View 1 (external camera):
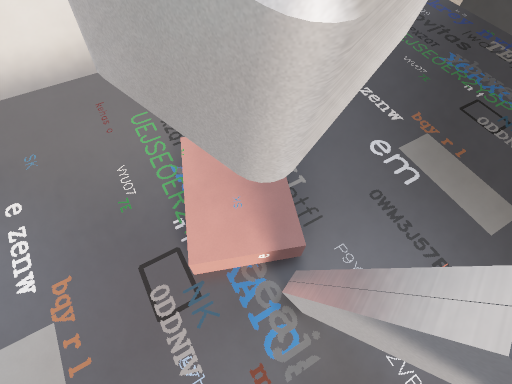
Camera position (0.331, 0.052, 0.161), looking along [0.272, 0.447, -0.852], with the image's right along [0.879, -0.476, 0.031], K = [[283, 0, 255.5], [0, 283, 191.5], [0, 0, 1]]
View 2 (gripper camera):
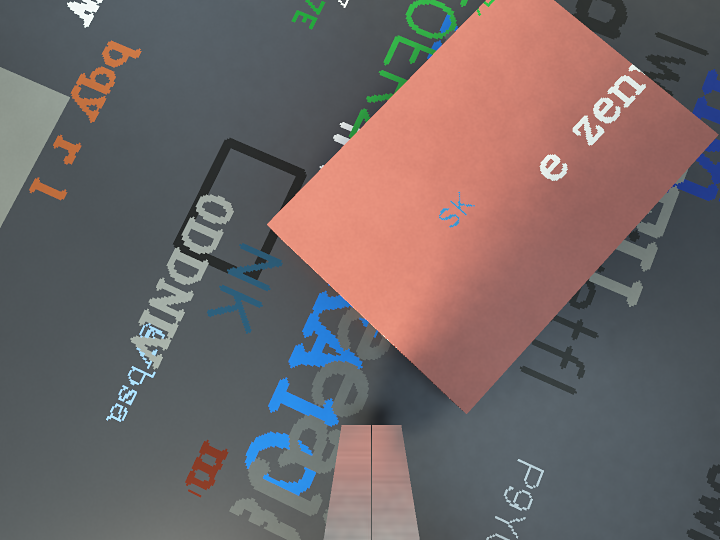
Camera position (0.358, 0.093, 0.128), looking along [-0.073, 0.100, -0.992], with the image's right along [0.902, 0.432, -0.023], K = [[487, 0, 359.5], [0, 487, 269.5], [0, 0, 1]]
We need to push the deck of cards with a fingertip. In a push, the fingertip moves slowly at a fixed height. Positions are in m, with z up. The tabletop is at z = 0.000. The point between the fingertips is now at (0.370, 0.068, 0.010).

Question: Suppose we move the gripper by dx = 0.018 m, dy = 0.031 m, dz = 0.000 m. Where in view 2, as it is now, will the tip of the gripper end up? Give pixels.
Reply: (495, 358)

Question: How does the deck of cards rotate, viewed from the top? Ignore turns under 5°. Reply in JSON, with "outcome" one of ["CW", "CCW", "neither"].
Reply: {"outcome": "CCW"}
